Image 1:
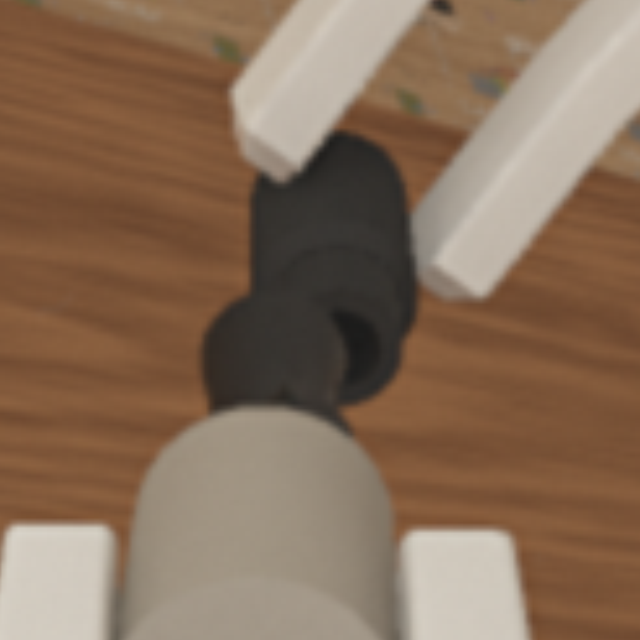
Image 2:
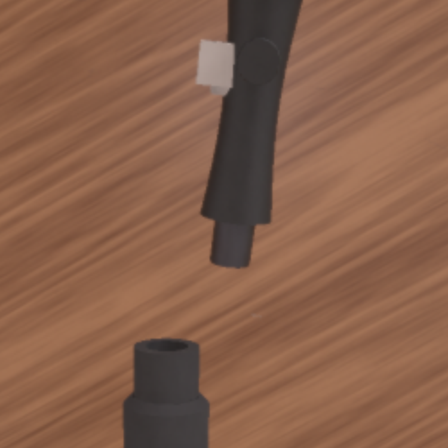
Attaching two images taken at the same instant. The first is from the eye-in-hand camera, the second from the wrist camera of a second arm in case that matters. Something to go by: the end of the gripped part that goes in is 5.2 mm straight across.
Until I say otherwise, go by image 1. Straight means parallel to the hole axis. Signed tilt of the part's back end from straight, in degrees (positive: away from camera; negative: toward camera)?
-7°
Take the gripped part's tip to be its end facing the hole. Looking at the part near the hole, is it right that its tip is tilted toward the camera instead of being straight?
No
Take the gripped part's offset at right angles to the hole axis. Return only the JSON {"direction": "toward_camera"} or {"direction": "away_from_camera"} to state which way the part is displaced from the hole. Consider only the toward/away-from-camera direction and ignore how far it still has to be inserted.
{"direction": "toward_camera"}
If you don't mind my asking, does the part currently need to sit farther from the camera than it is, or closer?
farther
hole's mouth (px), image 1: (338, 349)
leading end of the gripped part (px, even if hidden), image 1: (273, 329)
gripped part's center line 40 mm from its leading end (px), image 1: (260, 588)
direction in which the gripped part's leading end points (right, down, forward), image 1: [0.06, -0.41, 0.91]
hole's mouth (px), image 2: (166, 345)
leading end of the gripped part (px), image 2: (229, 263)
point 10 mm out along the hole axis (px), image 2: (167, 271)
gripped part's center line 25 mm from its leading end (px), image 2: (258, 48)
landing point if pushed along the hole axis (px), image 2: (226, 351)
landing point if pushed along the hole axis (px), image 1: (272, 254)
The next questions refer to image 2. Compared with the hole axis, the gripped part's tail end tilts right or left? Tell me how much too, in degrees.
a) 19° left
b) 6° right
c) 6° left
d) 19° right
b
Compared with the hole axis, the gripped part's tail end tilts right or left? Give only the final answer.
right
